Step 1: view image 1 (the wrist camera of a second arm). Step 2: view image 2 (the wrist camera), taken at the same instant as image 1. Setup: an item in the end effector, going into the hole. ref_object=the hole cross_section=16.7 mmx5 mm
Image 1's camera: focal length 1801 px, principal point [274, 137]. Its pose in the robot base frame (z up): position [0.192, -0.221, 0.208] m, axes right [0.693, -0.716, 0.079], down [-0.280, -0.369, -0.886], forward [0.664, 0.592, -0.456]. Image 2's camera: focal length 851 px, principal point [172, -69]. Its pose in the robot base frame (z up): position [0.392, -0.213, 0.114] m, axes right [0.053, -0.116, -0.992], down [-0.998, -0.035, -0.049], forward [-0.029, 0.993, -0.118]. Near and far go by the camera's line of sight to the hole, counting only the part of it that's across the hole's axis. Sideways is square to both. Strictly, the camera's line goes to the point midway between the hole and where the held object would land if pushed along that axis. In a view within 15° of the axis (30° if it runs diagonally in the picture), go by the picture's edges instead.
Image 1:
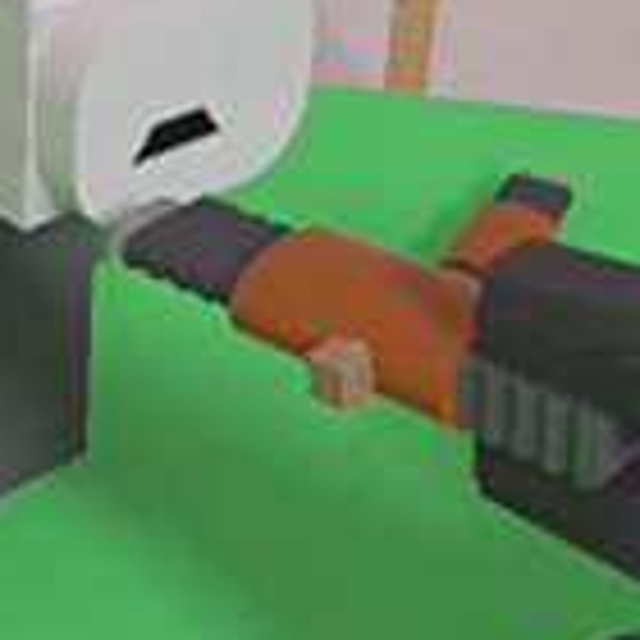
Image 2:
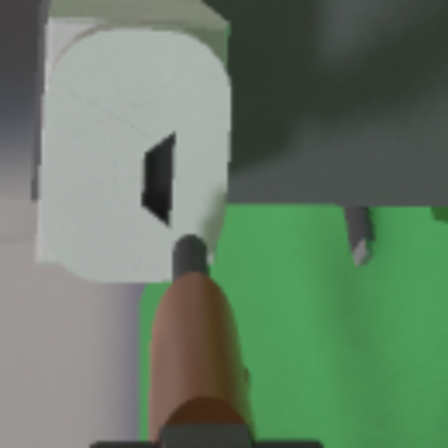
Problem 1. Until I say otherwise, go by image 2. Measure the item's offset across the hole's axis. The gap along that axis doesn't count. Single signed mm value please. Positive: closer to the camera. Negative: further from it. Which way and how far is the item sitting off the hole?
-14

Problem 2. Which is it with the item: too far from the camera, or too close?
Too far from the camera, 14 mm.

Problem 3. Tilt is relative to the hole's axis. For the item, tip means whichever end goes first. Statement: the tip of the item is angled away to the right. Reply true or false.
true

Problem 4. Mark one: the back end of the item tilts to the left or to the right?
left

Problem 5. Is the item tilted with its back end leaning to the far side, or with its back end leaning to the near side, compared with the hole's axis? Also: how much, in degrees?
4° to the near side

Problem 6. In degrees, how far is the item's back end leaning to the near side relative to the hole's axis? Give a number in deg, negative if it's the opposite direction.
4

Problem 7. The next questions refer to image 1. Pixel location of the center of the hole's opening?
[177, 132]

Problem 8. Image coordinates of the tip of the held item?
[141, 218]

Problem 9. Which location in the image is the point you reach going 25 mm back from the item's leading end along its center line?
[285, 278]

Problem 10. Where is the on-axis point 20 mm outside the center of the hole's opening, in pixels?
[284, 189]

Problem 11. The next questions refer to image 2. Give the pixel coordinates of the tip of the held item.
[189, 274]

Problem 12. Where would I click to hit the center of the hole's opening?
[157, 179]

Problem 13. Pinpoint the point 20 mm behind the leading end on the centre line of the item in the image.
[193, 330]

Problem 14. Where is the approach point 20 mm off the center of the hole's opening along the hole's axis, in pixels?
[171, 222]

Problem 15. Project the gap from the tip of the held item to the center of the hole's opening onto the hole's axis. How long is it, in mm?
8 mm

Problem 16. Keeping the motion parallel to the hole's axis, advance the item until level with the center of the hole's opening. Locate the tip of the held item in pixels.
[183, 255]

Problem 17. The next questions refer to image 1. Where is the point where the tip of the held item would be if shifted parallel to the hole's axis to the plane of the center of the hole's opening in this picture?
[102, 195]
